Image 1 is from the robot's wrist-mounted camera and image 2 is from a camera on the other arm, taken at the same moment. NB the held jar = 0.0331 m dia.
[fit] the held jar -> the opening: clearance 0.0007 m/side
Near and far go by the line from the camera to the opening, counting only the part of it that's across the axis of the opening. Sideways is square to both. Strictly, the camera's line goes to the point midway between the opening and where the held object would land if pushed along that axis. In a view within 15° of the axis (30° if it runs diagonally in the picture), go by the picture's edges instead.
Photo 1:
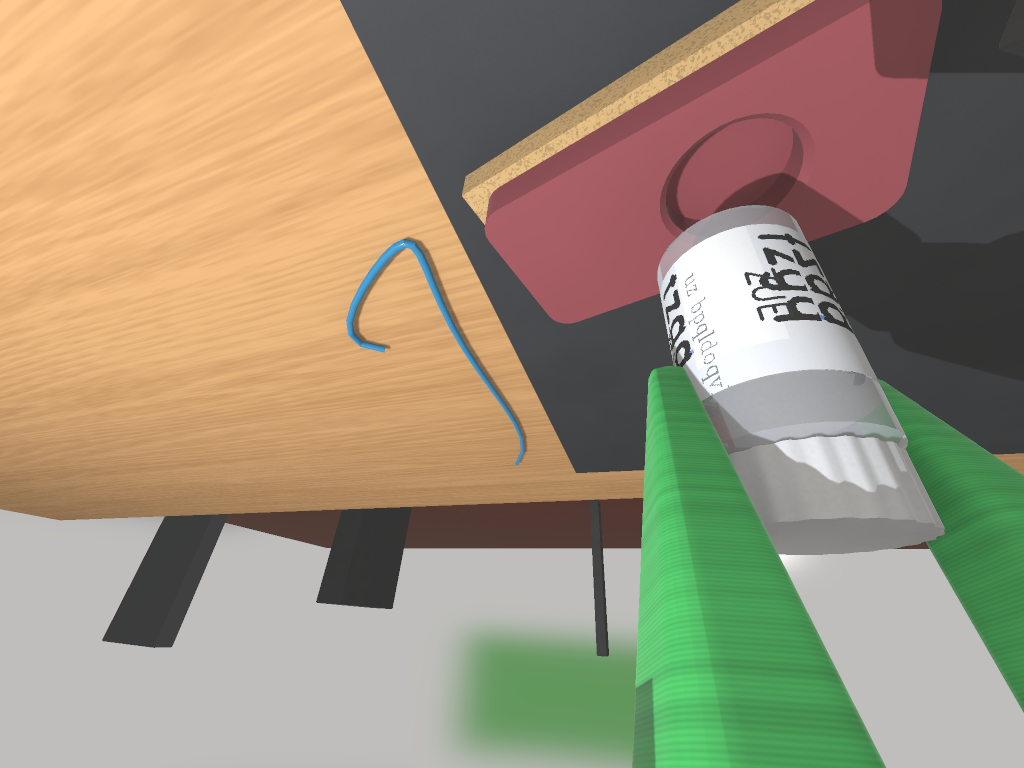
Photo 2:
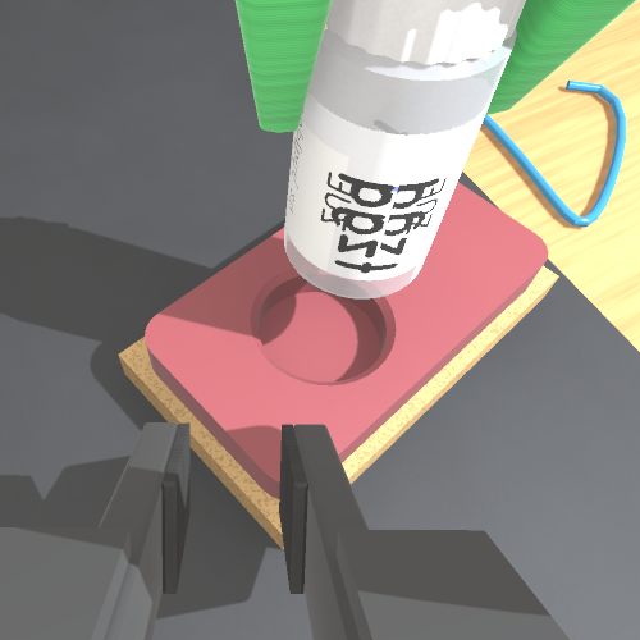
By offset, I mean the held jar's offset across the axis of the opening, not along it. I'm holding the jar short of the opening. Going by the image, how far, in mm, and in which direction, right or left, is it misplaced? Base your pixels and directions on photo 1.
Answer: 7.2 mm, left
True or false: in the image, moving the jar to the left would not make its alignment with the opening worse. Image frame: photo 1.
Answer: False
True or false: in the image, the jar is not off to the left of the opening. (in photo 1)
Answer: False
